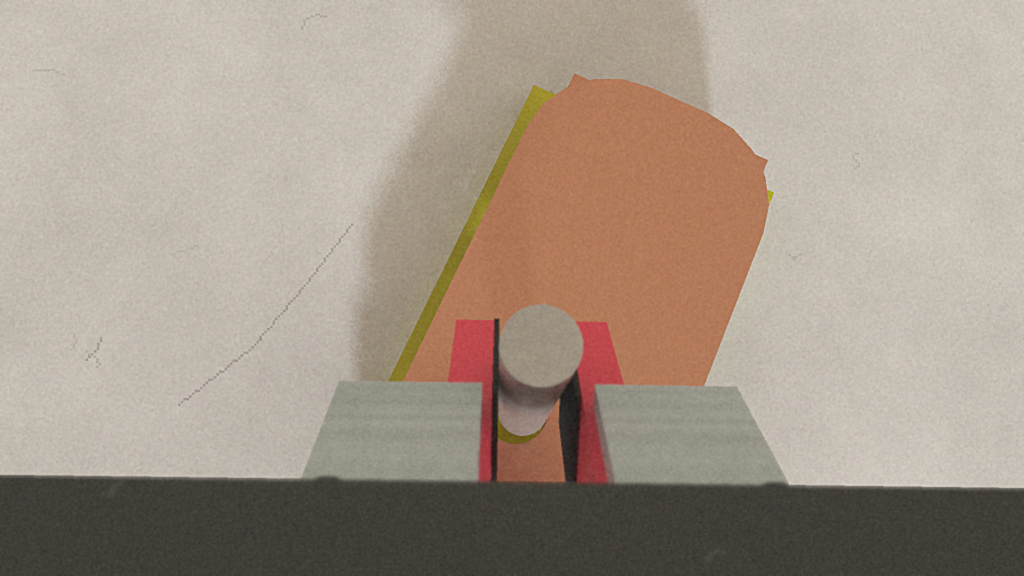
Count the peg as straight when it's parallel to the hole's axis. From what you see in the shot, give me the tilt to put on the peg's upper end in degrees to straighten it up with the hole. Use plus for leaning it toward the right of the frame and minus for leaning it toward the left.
3.7°

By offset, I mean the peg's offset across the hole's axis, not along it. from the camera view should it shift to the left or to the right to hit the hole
to the left

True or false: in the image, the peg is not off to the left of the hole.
True

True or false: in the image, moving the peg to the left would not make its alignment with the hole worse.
True
